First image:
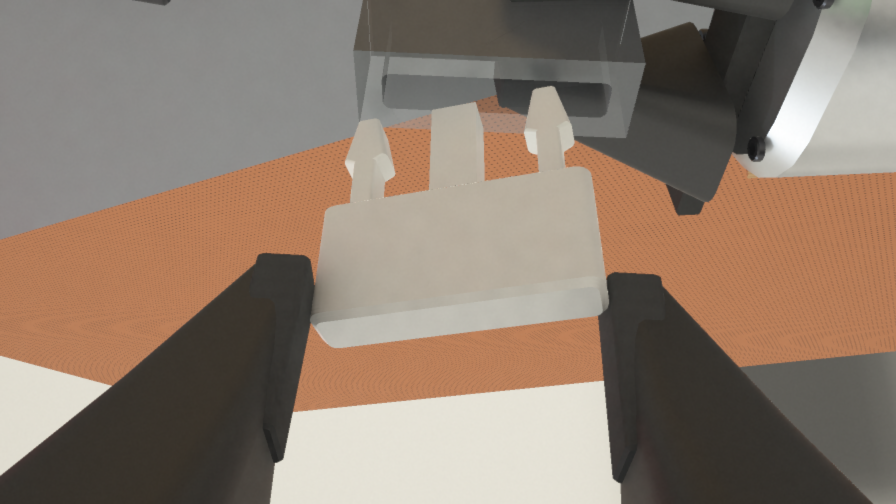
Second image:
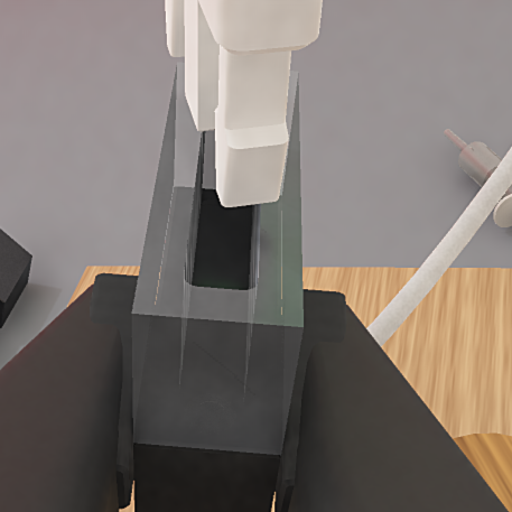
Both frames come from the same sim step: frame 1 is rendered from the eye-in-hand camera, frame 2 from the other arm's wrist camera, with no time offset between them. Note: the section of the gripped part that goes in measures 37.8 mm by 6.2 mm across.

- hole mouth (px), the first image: (495,96)
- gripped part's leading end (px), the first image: (457,117)
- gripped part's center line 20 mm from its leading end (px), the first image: (457,205)
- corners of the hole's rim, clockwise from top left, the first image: (381,73), (613,83), (605,118), (382,108)
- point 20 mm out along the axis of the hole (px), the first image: (495,178)
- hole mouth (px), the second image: (229,171)
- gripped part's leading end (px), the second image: (217,113)
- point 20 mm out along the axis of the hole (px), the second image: (242,6)
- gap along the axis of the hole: 3.6 mm
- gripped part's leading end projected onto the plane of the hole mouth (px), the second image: (215,139)
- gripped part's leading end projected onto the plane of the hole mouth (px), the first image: (458,103)
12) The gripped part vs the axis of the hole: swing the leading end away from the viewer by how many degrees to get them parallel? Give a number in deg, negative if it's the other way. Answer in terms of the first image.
2
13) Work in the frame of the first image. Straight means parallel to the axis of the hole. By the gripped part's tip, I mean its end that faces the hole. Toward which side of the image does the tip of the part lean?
Left
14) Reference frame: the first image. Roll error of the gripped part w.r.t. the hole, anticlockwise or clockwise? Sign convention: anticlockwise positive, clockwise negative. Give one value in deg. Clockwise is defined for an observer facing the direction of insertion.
15
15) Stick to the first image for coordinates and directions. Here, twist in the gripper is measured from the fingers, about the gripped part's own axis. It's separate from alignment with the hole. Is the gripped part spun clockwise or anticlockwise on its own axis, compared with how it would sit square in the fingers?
anticlockwise
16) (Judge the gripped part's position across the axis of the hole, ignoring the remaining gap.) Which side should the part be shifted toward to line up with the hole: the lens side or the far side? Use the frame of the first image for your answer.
the lens side
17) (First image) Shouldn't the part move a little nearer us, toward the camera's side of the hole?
Yes
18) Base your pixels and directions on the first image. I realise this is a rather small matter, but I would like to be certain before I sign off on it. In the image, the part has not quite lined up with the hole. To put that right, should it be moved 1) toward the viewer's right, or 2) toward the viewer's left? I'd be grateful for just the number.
1
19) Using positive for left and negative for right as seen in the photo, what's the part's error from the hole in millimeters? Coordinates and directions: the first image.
+6.4 mm
